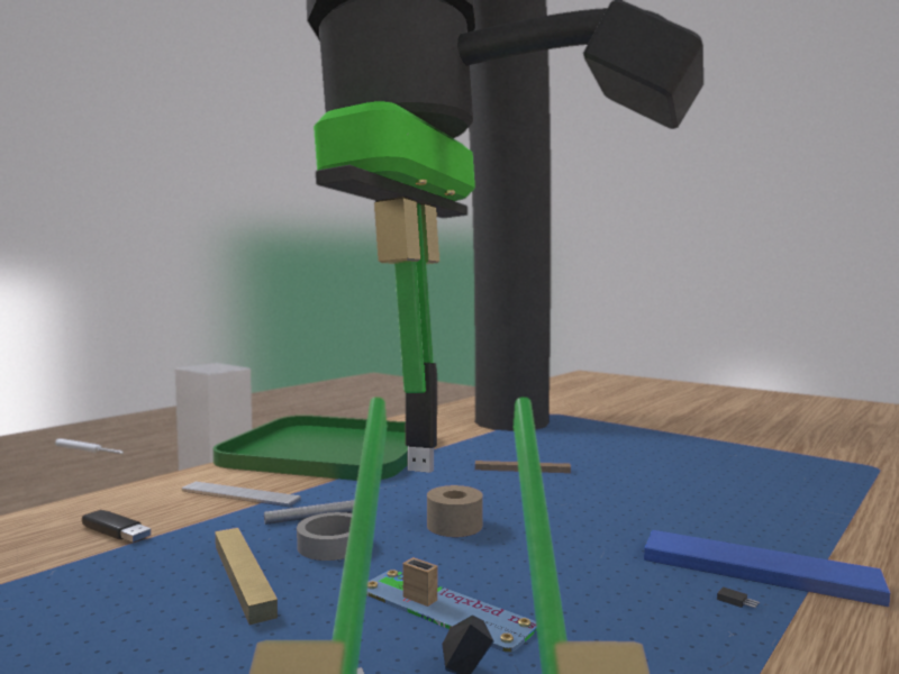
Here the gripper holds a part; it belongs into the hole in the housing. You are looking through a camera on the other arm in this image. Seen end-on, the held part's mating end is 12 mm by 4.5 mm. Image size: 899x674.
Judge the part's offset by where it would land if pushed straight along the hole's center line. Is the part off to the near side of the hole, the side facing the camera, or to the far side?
far
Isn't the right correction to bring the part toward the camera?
Yes
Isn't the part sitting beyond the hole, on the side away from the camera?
Yes
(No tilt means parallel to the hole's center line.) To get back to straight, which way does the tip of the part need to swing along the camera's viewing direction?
Away from the camera
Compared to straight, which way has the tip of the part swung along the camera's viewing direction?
Toward the camera
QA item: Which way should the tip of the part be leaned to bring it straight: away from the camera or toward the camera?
The tip should be leaned 5° away from the camera.
